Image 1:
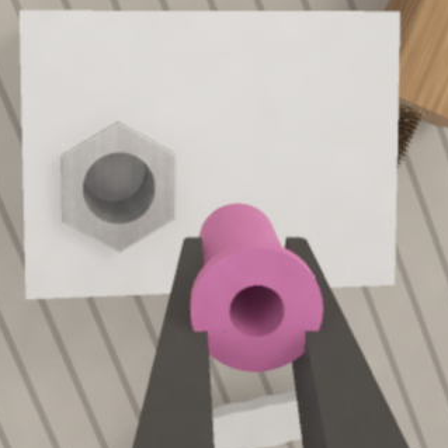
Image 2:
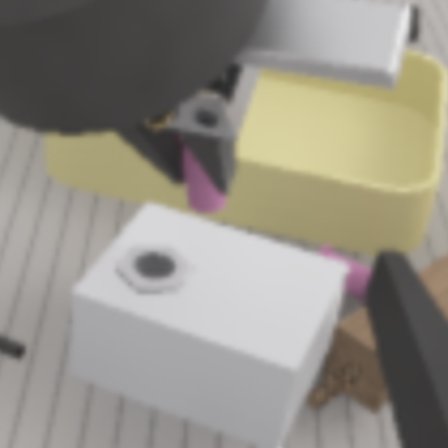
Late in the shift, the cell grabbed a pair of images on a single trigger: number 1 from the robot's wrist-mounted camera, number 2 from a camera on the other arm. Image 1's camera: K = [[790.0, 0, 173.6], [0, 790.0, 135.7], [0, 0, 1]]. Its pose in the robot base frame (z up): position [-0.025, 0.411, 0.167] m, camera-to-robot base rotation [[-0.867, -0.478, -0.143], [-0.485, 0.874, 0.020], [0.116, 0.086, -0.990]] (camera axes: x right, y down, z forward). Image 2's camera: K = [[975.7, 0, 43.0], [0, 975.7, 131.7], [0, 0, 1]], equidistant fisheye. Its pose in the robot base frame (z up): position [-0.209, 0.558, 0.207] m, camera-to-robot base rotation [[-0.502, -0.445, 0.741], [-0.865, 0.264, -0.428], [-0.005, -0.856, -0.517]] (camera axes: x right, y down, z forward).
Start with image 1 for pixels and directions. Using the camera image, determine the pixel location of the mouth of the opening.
[119, 188]
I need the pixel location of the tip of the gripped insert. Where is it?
[237, 240]
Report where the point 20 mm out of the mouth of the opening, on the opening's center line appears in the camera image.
[125, 209]
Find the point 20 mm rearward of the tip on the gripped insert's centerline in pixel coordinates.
[253, 299]
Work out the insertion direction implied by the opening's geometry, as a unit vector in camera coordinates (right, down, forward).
[-0.12, -0.09, 0.99]
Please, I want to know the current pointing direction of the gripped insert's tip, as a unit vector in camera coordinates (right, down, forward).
[-0.01, -0.20, 0.98]
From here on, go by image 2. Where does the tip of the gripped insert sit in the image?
[207, 200]
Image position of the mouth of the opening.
[154, 265]
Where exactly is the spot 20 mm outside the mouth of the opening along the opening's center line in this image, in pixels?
[158, 207]
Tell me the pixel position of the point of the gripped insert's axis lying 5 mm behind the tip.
[206, 185]
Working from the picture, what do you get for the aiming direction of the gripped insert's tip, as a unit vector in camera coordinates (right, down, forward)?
[0.15, 0.82, 0.55]
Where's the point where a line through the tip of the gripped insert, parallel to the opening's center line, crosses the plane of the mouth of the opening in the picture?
[197, 287]
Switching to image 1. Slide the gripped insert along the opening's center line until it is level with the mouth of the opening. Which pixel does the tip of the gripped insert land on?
[203, 203]
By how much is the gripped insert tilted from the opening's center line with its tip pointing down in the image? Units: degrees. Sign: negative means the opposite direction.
-6.3
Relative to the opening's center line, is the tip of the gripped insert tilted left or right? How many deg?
Right, 5.9°
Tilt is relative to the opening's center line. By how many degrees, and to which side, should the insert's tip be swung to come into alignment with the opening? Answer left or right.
5.9 degrees, left
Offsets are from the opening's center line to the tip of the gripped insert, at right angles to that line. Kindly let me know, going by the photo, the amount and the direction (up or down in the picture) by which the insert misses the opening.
Down, 3 mm
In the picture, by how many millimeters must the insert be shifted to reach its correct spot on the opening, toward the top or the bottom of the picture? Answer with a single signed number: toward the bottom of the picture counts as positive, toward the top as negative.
-3 mm
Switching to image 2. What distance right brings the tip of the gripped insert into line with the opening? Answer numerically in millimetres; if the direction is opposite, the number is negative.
-12
